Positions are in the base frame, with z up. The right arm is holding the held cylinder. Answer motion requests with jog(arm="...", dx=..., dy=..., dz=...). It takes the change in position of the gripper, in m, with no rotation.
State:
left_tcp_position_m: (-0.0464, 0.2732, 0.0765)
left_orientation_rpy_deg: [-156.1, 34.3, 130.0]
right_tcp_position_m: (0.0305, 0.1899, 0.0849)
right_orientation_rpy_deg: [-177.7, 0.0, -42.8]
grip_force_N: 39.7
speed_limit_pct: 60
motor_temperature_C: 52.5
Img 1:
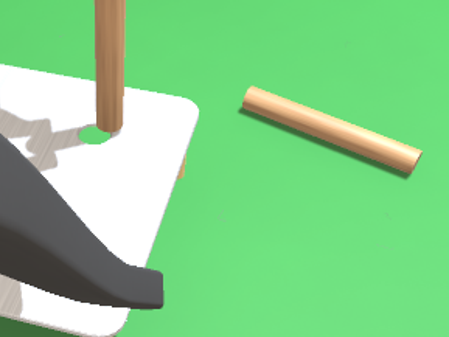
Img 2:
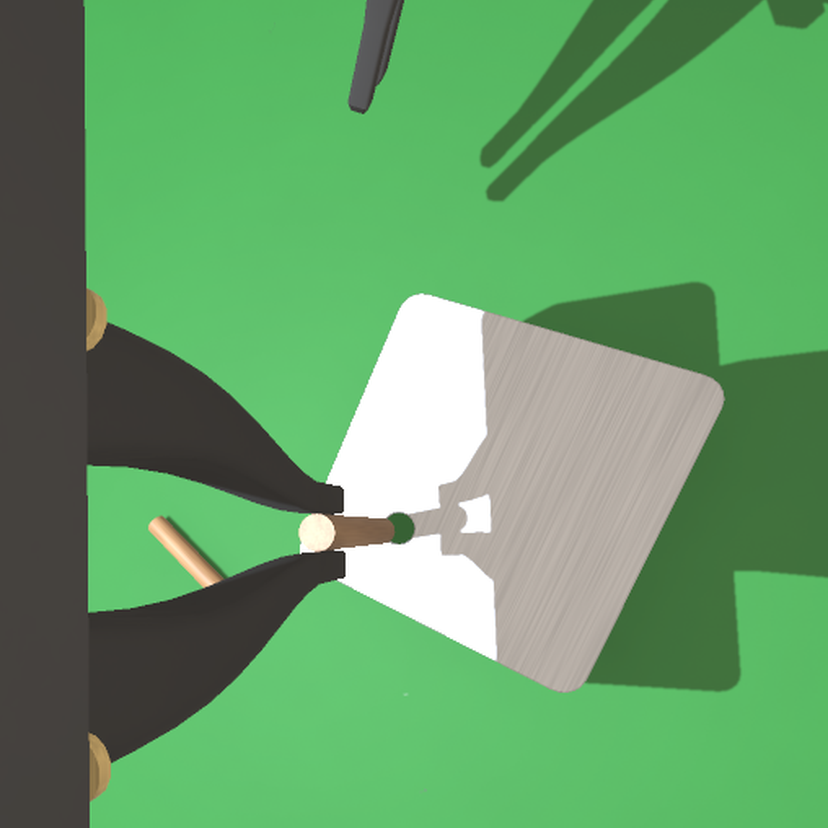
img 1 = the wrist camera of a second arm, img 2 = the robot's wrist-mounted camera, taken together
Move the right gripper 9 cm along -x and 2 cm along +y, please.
jog(arm="right", dx=-0.0900, dy=0.0200, dz=0.0000)
